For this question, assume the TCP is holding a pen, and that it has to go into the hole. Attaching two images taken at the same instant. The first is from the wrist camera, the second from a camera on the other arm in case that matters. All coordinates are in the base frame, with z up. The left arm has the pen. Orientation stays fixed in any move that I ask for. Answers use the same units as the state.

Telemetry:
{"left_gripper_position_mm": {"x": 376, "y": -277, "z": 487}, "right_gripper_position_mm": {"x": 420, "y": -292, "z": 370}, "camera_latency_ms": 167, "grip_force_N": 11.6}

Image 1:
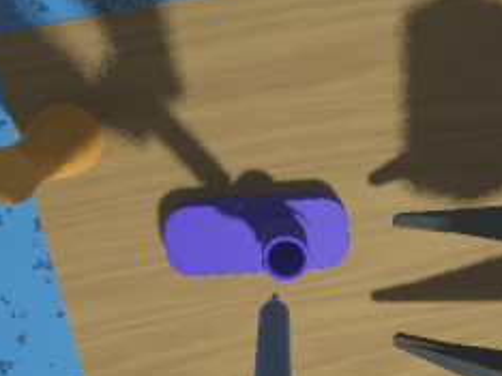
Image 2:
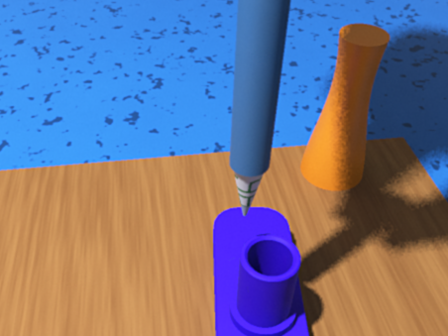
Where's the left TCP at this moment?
{"x": 376, "y": -277, "z": 487}
